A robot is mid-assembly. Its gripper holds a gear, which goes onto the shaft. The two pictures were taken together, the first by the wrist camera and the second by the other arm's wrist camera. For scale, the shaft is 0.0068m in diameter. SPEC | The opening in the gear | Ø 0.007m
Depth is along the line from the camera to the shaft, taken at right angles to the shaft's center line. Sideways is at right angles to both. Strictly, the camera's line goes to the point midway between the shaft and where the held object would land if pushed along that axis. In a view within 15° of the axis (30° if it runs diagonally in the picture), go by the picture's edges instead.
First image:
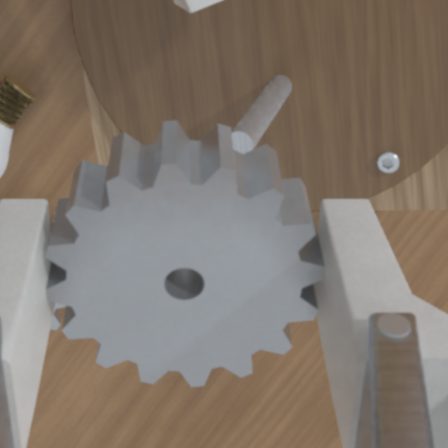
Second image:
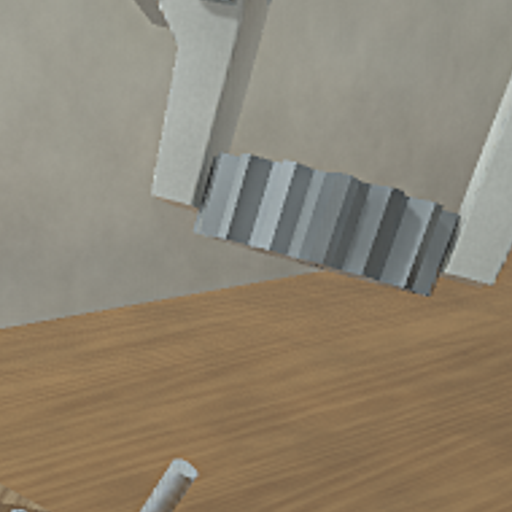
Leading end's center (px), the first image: [184, 235]
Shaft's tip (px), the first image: [239, 144]
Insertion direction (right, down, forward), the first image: [0.28, -0.33, 0.90]
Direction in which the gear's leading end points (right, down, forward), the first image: [0.00, -0.51, 0.86]
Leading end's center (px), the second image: [309, 264]
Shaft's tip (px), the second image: [185, 468]
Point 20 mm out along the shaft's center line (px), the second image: [229, 400]
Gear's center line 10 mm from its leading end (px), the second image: [326, 212]
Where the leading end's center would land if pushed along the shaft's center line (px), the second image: [178, 464]
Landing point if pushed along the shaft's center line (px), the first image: [246, 144]

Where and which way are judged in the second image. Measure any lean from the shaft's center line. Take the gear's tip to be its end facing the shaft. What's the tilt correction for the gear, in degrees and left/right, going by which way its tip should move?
16° left

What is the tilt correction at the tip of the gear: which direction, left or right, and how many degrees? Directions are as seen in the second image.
Left, 16°

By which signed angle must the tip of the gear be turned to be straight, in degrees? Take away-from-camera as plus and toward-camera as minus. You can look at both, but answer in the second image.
+11°

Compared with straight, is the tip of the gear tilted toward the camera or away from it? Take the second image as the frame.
The tip is tilted 11° toward the camera.

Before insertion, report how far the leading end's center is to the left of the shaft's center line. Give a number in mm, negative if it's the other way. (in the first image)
-1.8

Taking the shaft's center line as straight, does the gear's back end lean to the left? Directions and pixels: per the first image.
No

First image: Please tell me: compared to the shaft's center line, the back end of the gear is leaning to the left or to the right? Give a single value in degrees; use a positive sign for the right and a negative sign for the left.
16
